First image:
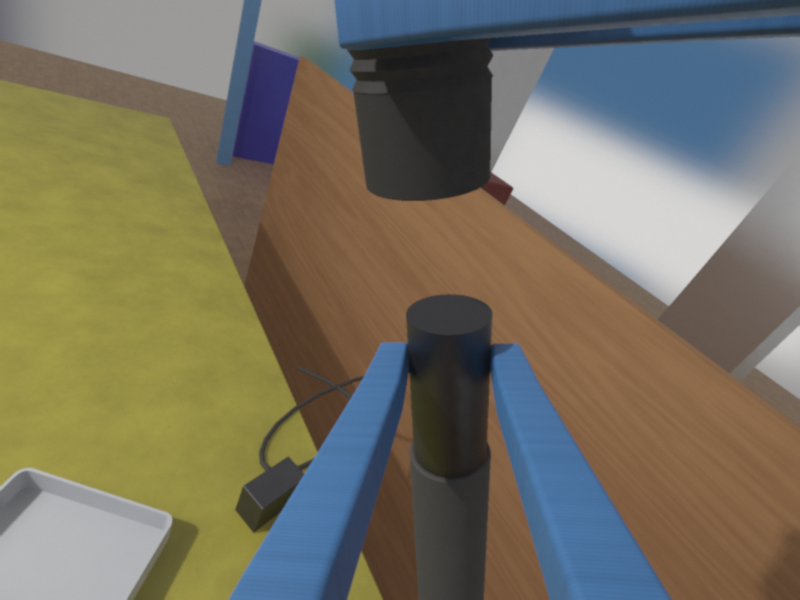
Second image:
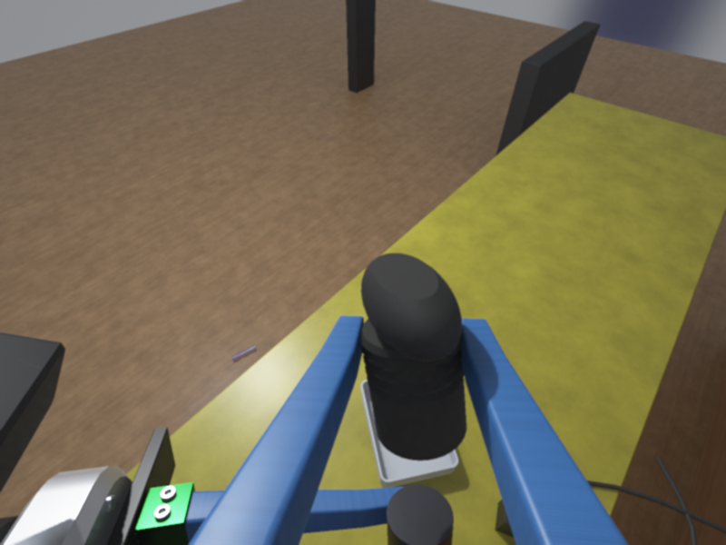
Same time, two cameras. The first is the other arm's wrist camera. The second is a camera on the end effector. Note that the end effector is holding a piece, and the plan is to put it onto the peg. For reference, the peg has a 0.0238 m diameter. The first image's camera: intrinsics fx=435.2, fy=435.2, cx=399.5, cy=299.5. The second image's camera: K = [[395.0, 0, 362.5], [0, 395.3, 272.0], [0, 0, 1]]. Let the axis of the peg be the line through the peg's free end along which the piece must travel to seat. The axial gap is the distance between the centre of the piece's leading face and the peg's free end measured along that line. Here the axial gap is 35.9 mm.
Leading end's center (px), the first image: x=427, y=180
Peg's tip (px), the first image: x=448, y=312
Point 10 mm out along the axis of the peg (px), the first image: x=448, y=279
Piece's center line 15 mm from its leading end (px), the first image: x=423, y=114
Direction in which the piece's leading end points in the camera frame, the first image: [0.09, 0.85, 0.53]
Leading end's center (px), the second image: x=420, y=424
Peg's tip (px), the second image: x=419, y=513
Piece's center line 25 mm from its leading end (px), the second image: x=413, y=362
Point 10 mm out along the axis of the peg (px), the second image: x=420, y=493
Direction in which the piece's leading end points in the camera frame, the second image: [0.15, 0.92, 0.37]
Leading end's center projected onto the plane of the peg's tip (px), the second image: x=419, y=500
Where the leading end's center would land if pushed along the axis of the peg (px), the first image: x=431, y=310
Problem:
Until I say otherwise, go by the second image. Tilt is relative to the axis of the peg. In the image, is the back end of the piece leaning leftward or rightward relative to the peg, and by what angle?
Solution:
Leftward, 6°
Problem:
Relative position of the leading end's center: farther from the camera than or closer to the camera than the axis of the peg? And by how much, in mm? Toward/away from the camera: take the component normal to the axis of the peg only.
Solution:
5.1 mm farther
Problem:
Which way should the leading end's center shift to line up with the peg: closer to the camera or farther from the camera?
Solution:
Closer
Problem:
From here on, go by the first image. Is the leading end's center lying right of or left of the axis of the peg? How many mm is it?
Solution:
4.9 mm left
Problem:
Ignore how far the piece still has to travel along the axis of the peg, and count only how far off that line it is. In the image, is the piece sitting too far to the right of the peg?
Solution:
No
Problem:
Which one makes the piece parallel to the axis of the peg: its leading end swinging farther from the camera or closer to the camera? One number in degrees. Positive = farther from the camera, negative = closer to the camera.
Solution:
-6
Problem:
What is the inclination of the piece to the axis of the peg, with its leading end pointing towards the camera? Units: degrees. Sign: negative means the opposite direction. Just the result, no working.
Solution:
-6
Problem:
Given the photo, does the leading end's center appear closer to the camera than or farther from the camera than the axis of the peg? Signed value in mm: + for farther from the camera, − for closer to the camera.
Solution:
1.6
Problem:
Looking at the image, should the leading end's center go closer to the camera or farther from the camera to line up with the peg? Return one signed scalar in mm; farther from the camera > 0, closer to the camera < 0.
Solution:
-1.6
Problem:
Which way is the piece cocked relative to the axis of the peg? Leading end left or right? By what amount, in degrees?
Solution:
2 degrees right
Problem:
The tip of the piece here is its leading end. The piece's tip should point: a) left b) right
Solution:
a
